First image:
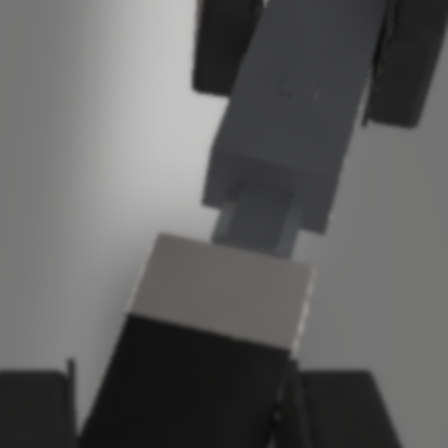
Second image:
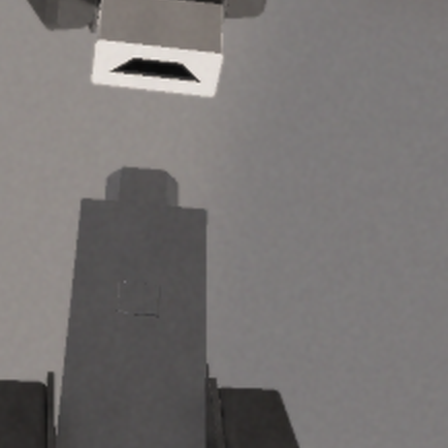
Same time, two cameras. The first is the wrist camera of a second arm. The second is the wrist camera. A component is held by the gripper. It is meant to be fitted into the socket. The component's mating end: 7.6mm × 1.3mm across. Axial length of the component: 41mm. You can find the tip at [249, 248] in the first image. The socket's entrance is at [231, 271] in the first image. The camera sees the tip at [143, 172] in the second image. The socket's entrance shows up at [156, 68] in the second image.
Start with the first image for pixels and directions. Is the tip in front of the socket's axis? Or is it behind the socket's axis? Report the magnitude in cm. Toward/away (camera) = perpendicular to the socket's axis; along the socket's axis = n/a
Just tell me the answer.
Behind, 0.62 cm
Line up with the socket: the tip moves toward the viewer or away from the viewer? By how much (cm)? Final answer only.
Toward, 0.62 cm
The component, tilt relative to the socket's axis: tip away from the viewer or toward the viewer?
Toward
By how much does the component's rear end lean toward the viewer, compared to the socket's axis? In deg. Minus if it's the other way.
-2.5
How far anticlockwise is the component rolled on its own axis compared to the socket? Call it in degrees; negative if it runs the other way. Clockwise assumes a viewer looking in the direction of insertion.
1.9
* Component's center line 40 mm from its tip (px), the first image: [323, 20]
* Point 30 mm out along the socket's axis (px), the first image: [299, 64]
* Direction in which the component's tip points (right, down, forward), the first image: [-0.31, 0.67, -0.68]
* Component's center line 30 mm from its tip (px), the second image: [130, 398]
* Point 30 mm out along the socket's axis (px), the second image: [147, 261]
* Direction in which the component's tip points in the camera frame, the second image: [0.11, -0.75, 0.65]
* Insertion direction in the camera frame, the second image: [0.11, -0.72, 0.68]
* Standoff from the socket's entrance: 0.98 cm
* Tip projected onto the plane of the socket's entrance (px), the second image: [146, 116]
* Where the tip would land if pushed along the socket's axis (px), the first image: [226, 323]
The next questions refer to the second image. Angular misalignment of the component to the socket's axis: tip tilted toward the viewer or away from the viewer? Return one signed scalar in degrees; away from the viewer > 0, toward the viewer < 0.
-2.5
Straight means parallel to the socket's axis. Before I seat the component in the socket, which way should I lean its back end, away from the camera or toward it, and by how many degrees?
Toward the camera, by 2.5 degrees.
